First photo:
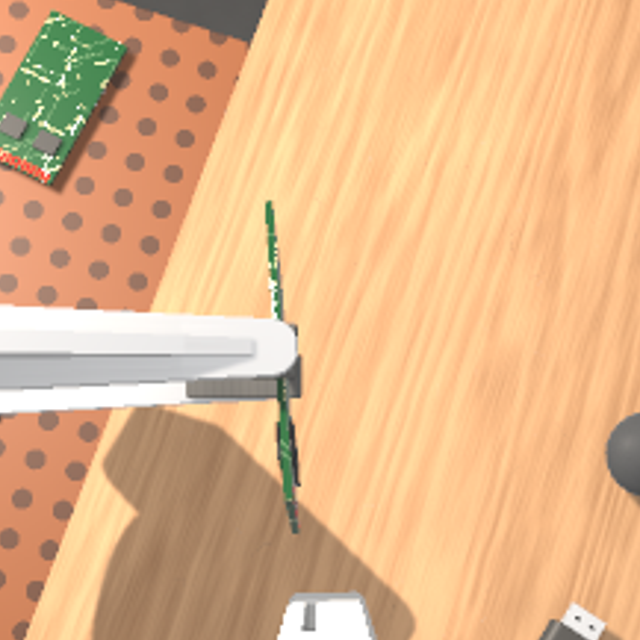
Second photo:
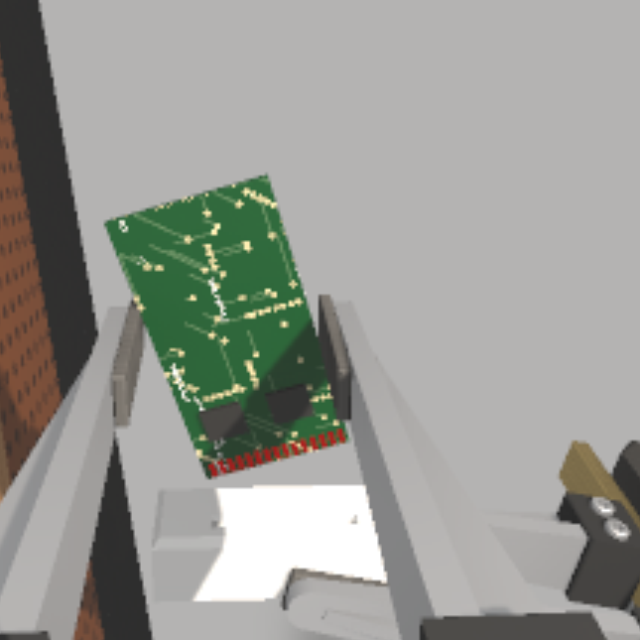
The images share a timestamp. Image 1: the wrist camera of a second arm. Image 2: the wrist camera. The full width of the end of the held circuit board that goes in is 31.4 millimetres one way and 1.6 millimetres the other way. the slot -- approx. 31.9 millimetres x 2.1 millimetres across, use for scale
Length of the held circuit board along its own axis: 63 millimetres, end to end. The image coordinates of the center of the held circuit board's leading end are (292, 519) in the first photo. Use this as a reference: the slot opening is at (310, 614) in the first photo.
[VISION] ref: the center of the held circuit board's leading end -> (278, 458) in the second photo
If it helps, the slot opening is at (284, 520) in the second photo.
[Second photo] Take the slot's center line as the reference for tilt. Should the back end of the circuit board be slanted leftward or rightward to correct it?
It should be slanted rightward.

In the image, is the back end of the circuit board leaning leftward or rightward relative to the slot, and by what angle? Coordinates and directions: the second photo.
Leftward, 16°

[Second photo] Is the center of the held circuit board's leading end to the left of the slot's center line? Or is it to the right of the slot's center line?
left

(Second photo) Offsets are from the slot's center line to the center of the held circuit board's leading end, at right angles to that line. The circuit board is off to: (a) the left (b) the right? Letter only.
a

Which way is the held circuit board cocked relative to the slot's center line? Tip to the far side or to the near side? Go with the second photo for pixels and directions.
far side

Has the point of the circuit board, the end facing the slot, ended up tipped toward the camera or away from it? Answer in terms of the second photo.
Away from it

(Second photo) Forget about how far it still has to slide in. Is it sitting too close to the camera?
Yes

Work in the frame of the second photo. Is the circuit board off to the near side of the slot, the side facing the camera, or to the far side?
near
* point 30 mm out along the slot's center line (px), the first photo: (308, 467)
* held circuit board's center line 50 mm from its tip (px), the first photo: (277, 297)
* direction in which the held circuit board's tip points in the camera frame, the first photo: [0.08, 0.97, -0.23]
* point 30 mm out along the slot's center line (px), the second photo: (284, 405)
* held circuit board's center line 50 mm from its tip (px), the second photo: (207, 259)
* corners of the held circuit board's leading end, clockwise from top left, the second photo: (207, 474), (348, 436), (350, 442), (207, 480)
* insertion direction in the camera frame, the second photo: [0.01, 0.96, 0.28]
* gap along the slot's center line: 19.3 mm
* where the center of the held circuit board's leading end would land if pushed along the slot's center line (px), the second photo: (277, 532)
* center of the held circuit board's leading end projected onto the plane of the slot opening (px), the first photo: (294, 613)

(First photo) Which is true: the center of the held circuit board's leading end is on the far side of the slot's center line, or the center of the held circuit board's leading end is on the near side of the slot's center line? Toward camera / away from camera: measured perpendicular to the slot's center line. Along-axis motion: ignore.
far side
